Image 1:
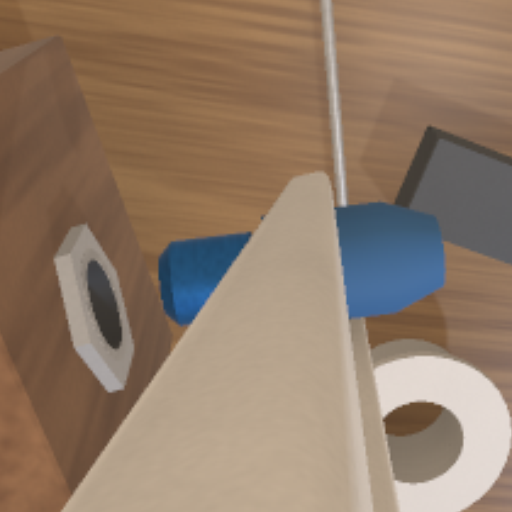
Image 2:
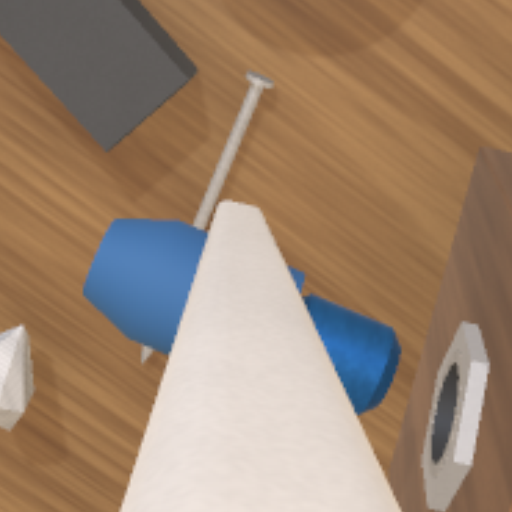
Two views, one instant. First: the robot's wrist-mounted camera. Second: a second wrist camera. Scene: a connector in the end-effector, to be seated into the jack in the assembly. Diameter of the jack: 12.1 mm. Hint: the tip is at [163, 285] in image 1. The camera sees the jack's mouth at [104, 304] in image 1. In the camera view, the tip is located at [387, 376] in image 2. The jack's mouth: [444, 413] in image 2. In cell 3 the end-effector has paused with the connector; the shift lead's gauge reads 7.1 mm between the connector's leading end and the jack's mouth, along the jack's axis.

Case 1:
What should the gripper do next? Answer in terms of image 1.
Swing the connector's rear end 9° toward the top of the picture and 5° toward the viewer, pivoting on its tip. Shift the connector 4 mm toward the viewer. Then slide it straight in.
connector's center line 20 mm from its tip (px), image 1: [311, 266]
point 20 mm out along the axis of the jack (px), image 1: [253, 260]
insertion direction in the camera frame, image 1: [-0.96, 0.28, -0.03]
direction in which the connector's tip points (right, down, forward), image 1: [-0.99, 0.12, -0.11]
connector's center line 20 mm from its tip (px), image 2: [234, 312]
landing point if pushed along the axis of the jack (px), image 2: [444, 389]
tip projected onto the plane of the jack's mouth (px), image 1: [112, 300]
